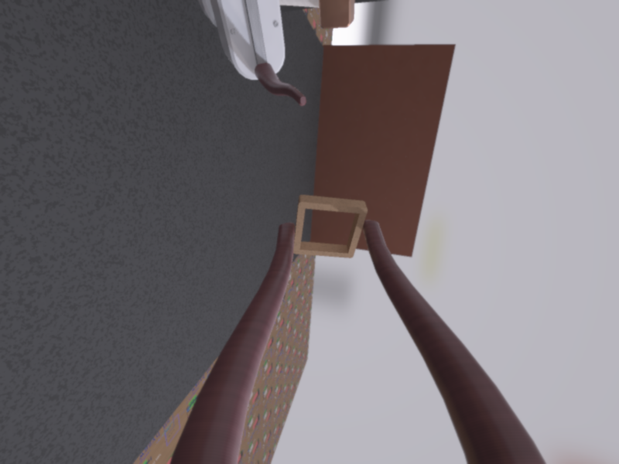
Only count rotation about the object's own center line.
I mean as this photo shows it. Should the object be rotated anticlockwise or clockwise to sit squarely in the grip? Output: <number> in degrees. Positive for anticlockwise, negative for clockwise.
+9
